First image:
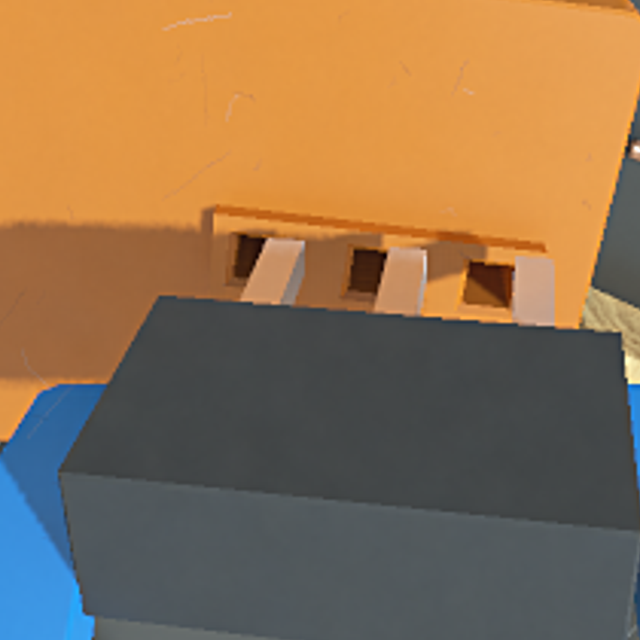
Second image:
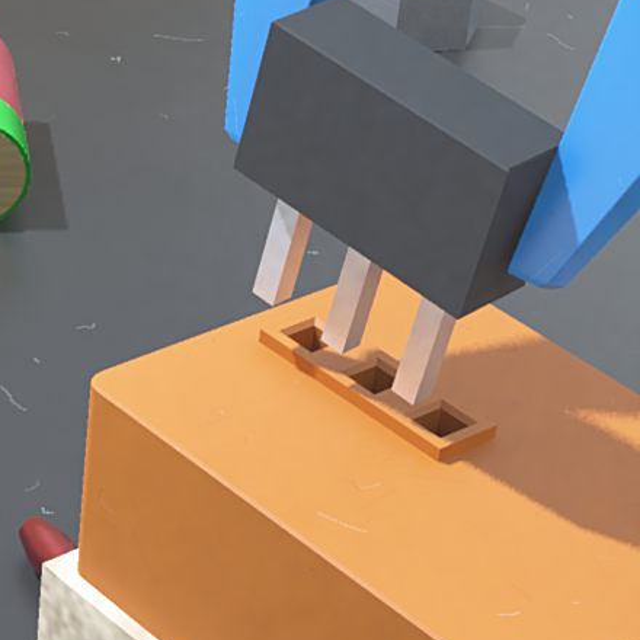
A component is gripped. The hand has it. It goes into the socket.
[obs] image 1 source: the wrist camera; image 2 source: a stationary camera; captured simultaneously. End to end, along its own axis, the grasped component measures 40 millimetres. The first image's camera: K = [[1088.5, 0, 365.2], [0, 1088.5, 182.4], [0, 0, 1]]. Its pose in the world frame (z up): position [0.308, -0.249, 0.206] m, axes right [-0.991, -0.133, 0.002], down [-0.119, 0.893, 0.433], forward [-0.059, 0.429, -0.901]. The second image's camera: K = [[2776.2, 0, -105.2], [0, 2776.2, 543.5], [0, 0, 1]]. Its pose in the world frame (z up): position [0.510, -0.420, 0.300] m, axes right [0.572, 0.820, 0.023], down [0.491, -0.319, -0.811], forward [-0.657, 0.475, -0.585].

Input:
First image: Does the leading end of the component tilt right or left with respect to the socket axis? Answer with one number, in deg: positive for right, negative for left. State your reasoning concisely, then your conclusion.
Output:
Leading end at [408, 264]
30 mm back along its center line: [362, 478]
If it were straight, that would be at [423, 473]
The difference has a component of 61.3 px left
At about 13.85 px/mm, that's 61.3 / 13.85 = 4.4 mm
Its rear end leans asin(4.4 / 30) = 8° that way, so its leading end points right
=> 8
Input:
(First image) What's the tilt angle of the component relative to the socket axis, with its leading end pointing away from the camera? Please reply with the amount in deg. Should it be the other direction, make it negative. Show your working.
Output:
If it were straight, the component would be seen about 30° from end-on
It's seen about 32° from end-on
Its rear end leans 32 - 30 = 2° farther from the camera, so its leading end points closer to the camera
=> -2
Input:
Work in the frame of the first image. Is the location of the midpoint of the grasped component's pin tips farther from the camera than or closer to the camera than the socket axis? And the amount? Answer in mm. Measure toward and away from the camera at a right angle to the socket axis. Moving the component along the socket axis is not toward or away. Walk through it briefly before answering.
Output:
The first image: leading end at [408, 264], socket at [375, 275]
The second image: leading end at [340, 342], socket at [375, 375]
Let g be the gap along the axis, d the offset away from the first image's camera, and s the offset to the right in the first image
s ≈ 3.3 mm
In the first image it looks -1.0 mm out along the axis: 0.51 g + 0.86 d - 0.02 s = -1.0
In the second image it looks 3.6 mm out along the axis: 0.85 g + 0.44 d + 0.28 s = 3.6
Solving: g = 5.4 mm, d = -4.3 mm
=> 4.3 mm closer
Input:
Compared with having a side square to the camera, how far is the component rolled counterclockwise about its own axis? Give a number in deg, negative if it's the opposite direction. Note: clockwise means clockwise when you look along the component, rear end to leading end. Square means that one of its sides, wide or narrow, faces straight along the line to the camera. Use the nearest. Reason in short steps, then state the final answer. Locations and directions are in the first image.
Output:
Across its leading end, its midline runs from [268, 253] to [552, 275]
Square to the camera, that would run from [269, 234] to [548, 294]
So it's rolled about 9° counterclockwise
=> 9
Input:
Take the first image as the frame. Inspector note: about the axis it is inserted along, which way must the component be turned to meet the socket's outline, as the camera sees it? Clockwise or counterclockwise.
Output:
clockwise
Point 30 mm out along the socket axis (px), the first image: [379, 471]
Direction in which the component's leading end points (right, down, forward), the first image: [0.14, -0.45, 0.88]
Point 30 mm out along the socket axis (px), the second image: [406, 169]
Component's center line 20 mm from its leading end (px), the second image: [379, 214]
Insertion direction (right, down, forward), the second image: [-0.02, 0.81, 0.59]
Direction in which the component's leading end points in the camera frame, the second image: [-0.14, 0.75, 0.65]
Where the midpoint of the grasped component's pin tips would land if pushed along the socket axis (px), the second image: [335, 377]
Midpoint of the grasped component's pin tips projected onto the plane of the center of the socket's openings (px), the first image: [406, 238]
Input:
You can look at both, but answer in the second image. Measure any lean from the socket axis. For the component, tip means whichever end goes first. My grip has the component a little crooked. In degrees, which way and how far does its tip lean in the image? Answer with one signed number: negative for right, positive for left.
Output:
8°
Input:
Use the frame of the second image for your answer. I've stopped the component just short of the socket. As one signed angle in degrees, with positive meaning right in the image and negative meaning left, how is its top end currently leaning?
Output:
8°
